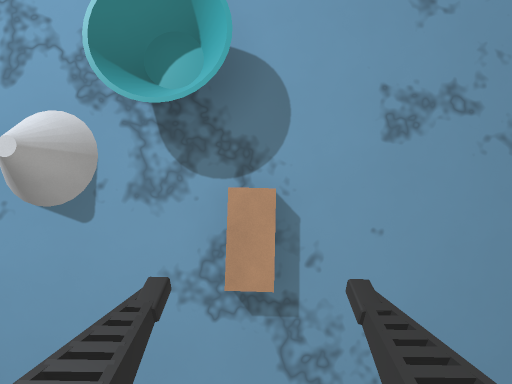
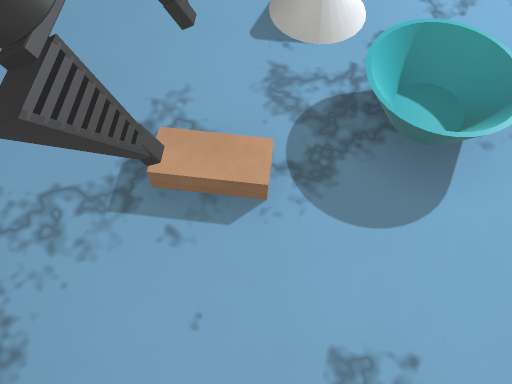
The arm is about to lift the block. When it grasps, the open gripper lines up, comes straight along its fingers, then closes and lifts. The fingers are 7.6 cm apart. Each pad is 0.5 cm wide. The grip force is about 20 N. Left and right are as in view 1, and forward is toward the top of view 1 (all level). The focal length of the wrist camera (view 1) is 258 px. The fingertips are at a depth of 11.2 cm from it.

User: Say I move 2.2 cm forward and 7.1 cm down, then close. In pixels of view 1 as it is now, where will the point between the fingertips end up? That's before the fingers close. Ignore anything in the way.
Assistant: [258, 225]

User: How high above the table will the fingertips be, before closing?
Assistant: 1.0 cm

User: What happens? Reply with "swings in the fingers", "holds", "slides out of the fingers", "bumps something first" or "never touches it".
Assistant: holds

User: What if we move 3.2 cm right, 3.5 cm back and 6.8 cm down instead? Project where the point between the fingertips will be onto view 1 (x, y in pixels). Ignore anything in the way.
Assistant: [305, 309]

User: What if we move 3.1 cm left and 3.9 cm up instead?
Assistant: [148, 322]
